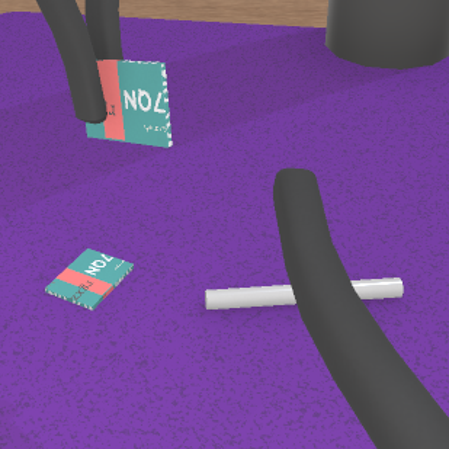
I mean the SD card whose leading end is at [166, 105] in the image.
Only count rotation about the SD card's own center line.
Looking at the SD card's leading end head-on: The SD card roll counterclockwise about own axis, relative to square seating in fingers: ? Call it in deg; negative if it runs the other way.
-9

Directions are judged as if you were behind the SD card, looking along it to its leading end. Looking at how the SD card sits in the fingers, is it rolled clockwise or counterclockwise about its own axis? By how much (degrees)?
counterclockwise, 9°

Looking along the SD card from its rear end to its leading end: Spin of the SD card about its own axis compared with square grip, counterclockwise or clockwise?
counterclockwise

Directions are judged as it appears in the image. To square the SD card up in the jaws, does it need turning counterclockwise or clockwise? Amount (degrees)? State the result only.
counterclockwise, 9°
